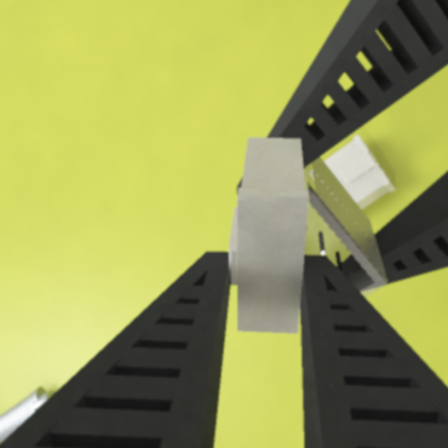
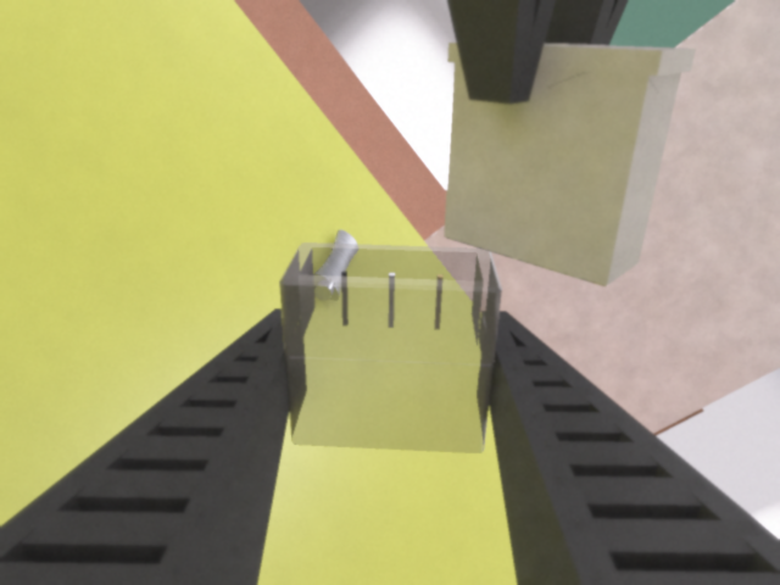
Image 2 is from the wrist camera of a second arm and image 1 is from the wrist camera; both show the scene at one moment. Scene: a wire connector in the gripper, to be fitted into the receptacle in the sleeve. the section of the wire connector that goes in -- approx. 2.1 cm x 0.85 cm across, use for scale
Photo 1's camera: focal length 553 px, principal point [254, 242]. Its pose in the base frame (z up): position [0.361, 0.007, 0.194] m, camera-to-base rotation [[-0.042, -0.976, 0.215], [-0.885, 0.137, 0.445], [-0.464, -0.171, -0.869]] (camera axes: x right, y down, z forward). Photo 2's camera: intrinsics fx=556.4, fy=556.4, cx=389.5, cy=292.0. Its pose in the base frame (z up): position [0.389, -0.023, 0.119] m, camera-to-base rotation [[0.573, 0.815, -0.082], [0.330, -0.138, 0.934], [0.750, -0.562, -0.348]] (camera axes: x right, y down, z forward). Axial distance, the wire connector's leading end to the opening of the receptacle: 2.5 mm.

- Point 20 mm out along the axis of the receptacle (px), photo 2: [395, 92]
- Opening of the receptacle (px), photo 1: [323, 257]
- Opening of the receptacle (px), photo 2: [392, 263]

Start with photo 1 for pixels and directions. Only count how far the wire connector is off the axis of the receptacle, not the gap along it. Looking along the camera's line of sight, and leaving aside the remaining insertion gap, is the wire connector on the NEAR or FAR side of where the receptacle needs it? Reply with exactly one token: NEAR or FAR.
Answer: NEAR
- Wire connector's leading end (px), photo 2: [535, 251]
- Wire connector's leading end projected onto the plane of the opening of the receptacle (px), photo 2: [533, 270]

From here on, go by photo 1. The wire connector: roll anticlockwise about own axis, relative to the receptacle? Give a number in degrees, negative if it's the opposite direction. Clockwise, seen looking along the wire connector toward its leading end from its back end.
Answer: -40

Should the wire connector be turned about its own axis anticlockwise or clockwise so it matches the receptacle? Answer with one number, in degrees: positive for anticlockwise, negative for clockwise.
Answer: 40
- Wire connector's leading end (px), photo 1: [271, 195]

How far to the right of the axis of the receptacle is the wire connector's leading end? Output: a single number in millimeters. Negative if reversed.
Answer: -9

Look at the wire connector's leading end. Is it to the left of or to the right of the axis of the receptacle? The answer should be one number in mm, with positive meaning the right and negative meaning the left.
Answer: -9
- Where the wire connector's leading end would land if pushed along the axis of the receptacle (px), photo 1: [272, 189]

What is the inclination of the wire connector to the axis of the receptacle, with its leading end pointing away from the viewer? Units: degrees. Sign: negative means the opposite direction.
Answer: 0
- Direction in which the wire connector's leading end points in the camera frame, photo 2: [-0.01, 0.90, 0.43]
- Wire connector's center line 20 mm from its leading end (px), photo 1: [270, 259]
